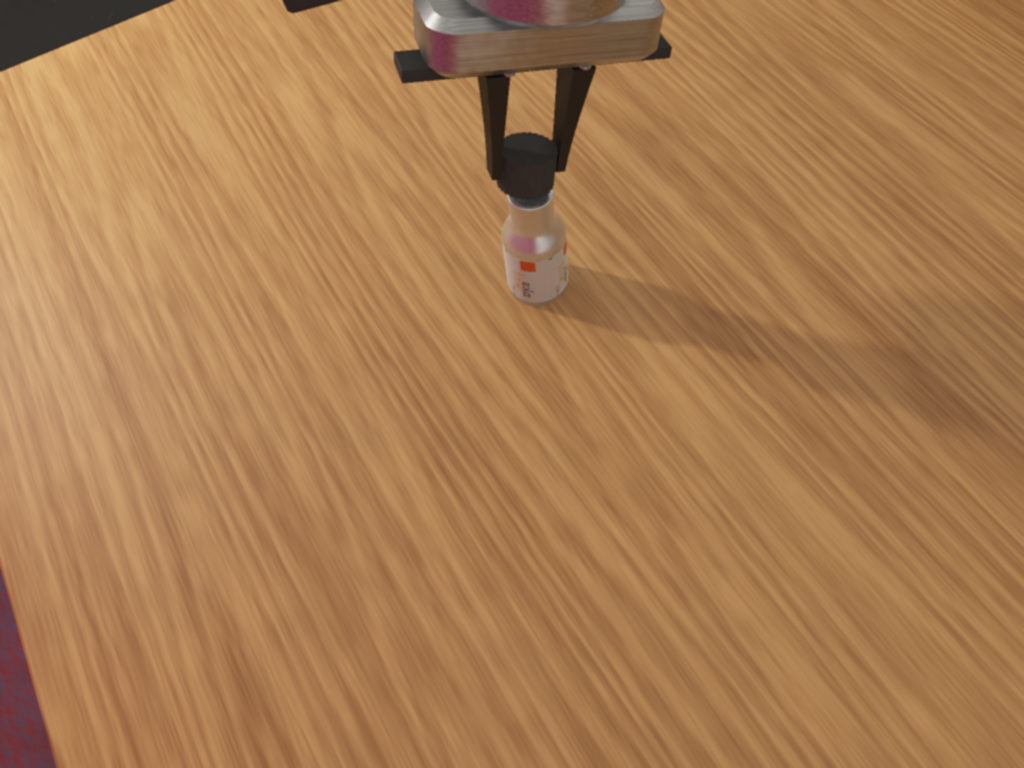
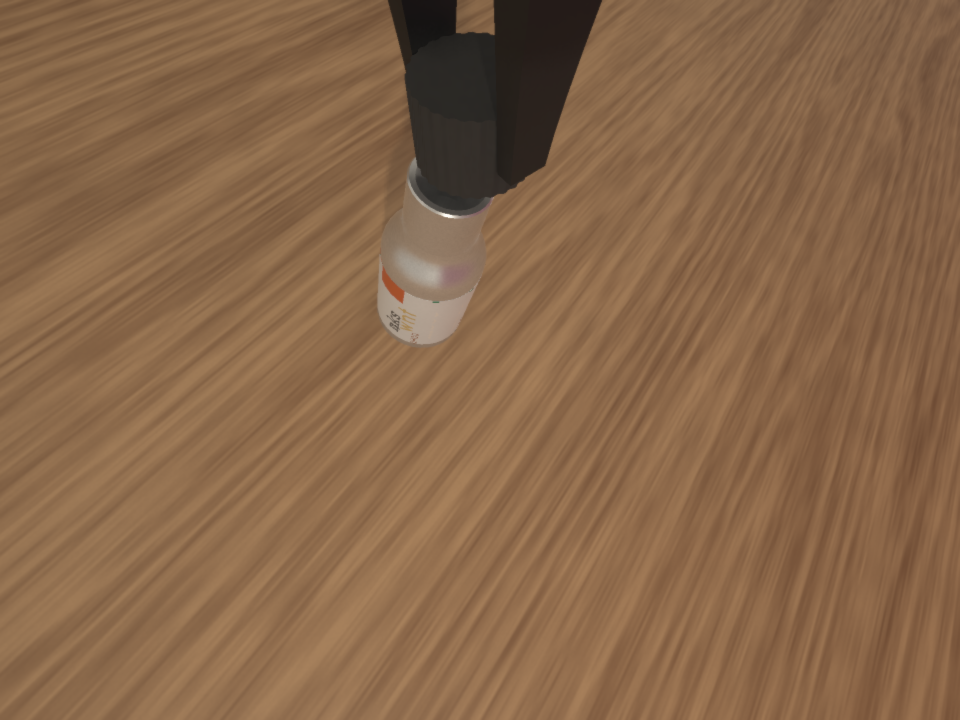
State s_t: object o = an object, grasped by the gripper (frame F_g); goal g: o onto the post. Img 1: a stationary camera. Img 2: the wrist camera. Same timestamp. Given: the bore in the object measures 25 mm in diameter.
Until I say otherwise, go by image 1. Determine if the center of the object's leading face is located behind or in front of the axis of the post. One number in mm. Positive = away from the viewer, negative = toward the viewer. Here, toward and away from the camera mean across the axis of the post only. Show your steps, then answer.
Image 1: leading end at (525, 182), post at (530, 192)
Image 2: leading end at (474, 154), post at (452, 180)
Let g be the gap along the axis, d the offset away from image 1's camera, and s the offset to the right in image 1
s ≈ -2.3 mm
In image 1 it looks 5.0 mm out along the axis: 0.68 g + 0.73 d = 5.0
In image 2 it looks 7.2 mm out along the axis: 0.7 g - 0.4 d + 0.59 s = 7.2
Solving: g = 10.5 mm, d = -3.0 mm
Answer: -3.0
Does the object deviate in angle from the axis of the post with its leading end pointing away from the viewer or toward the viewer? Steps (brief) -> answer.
Leading end at (525, 182)
10 mm back along its center line: (526, 165)
If it were straight, that would be at (523, 168)
The difference has a component of 2.7 px away from the viewer
At about 1.48 px/mm, that's 2.7 / 1.48 = 1.8 mm
Its top leans asin(1.8 / 10) = 10° that way, so its leading end points toward the viewer
Answer: toward
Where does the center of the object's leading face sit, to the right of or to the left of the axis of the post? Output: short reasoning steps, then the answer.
Leading end at (525, 182), post at (530, 192)
Gap along the axis ≈ 10.5 mm
Pushed straight on, it lands at (526, 196)
Its miss has a component of 4.5 px to the left
Scale that way ≈ 1.95 px/mm
Offset = 4.5 / 1.95 = 2.3 mm
Answer: left
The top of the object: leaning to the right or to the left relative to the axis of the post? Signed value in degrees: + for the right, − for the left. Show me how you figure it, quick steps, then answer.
Leading end at (525, 182)
10 mm back along its center line: (526, 165)
If it were straight, that would be at (523, 168)
The difference has a component of 2.9 px to the right
At about 2.03 px/mm, that's 2.9 / 2.03 = 1.4 mm
Its top leans asin(1.4 / 10) = 8° that way, so its leading end points to the left
Answer: 8
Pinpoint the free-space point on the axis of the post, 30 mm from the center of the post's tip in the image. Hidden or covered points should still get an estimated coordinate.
(526, 148)
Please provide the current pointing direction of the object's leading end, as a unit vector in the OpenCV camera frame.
[-0.06, 0.66, 0.75]
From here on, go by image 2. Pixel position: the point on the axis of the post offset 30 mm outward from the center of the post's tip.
(478, 74)
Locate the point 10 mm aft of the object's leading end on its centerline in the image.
(474, 117)
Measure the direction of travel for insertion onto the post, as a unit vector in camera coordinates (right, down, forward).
[-0.24, 0.35, 0.91]
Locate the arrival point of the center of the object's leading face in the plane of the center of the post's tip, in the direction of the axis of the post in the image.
(465, 185)
